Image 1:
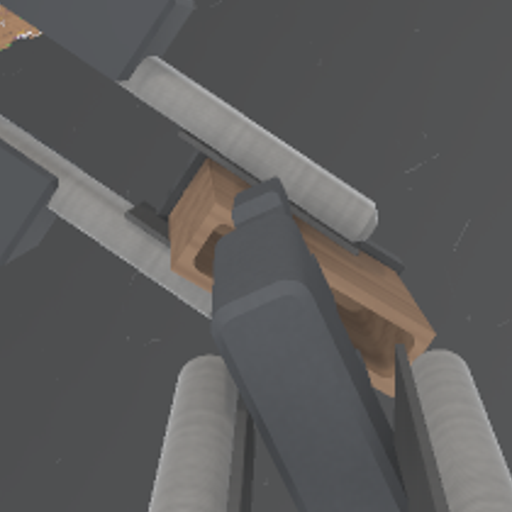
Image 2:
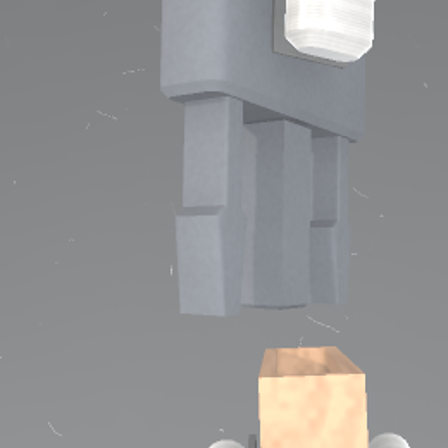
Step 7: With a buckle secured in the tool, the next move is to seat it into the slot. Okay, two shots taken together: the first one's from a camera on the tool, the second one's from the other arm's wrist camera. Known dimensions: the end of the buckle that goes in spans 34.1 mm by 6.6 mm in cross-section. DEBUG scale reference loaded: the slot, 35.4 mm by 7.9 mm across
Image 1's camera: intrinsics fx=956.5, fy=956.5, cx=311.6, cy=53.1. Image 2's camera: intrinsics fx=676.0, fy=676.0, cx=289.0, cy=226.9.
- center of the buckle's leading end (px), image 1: [301, 283]
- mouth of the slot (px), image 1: [307, 303]
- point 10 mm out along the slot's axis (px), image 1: [318, 332]
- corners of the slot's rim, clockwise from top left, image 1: [219, 220], [419, 338], [389, 381], [189, 266]
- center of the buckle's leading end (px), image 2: [274, 307]
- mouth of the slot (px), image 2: [304, 358]
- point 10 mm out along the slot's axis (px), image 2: [302, 286]
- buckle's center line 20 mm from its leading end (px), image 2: [276, 156]
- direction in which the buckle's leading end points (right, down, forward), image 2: [-0.01, 1.00, -0.05]
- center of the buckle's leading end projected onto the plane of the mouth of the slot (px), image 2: [276, 363]
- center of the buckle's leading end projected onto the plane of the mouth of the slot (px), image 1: [294, 264]
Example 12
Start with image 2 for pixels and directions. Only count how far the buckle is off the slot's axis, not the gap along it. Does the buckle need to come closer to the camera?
No.
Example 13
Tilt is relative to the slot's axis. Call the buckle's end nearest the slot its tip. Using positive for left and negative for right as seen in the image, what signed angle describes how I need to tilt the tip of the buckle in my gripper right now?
-3°
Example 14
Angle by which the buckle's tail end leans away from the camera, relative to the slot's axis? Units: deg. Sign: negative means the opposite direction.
-3
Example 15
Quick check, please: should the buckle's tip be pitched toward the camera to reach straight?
Yes
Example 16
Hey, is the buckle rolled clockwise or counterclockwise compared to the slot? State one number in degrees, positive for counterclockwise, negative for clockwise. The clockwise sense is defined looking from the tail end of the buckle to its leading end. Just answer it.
-32
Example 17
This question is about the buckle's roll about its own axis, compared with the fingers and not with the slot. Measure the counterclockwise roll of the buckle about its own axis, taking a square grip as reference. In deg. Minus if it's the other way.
23
